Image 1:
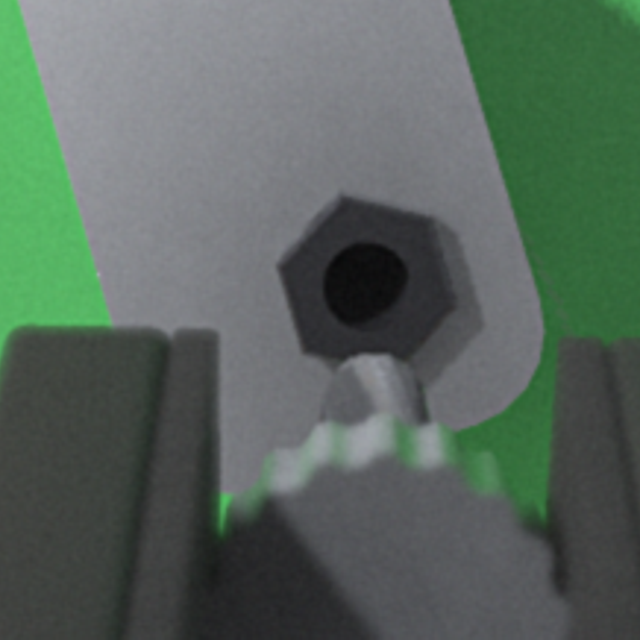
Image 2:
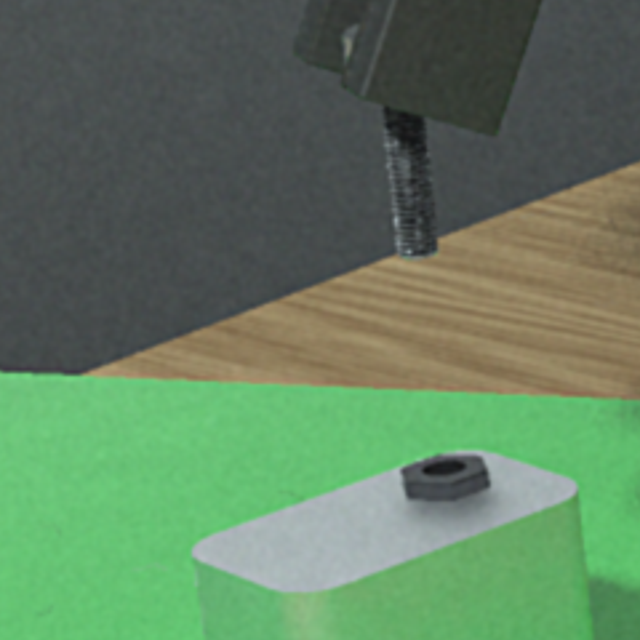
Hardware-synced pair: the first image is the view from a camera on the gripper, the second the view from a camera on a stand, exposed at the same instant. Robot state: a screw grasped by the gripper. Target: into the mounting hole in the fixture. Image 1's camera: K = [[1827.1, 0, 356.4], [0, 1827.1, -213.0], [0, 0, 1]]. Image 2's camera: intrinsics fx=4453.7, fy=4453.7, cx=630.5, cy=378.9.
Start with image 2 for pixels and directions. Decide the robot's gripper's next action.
It's lined up and straight, so guide it straight in.
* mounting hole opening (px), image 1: (366, 286)
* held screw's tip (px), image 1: (374, 406)
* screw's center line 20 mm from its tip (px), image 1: (379, 531)
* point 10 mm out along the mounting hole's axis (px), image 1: (367, 317)
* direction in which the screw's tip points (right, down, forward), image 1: [0.00, 0.06, 1.00]
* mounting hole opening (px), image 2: (444, 468)
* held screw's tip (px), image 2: (418, 253)
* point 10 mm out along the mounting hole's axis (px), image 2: (436, 402)
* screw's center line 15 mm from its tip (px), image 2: (407, 150)
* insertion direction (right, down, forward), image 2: [0.10, 0.94, 0.32]
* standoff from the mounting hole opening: 31.9 mm
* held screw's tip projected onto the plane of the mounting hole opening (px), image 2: (443, 467)
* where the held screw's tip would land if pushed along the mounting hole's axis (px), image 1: (369, 287)
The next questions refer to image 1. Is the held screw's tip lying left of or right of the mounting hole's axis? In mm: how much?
0.2 mm right
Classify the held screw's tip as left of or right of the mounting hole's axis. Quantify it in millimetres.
0.2 mm right
